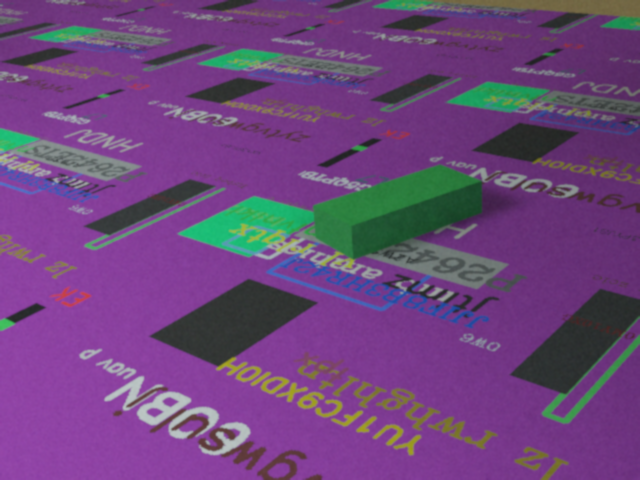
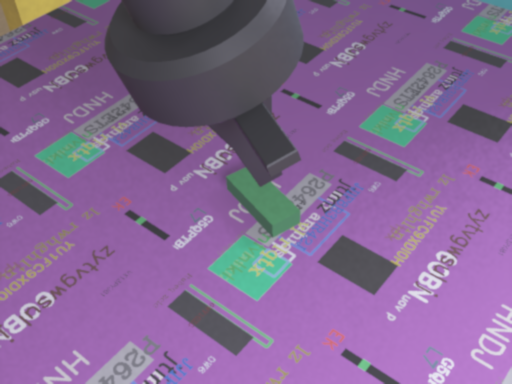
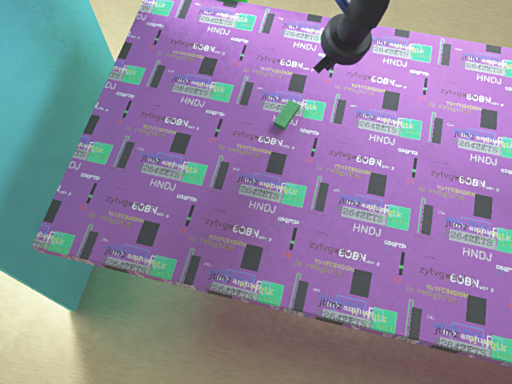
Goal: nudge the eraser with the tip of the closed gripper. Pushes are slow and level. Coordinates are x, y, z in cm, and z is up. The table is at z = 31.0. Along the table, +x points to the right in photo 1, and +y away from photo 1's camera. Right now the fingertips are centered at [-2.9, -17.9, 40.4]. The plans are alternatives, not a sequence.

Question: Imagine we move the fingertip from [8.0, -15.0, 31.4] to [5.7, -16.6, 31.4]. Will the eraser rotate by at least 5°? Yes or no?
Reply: No

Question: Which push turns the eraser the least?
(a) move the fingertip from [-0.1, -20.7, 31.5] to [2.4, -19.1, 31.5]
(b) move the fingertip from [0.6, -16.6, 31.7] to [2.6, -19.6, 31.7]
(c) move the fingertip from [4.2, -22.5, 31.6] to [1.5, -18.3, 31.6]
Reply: (a)

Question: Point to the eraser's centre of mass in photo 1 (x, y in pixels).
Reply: [399, 209]

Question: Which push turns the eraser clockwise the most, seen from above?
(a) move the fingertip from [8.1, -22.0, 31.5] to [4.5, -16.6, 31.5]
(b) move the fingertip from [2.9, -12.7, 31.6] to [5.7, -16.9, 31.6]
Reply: (b)

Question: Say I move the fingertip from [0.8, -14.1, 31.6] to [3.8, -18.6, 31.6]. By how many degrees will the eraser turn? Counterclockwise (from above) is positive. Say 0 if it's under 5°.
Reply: 40

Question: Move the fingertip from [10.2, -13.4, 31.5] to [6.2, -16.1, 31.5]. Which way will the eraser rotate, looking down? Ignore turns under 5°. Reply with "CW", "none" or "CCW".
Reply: none
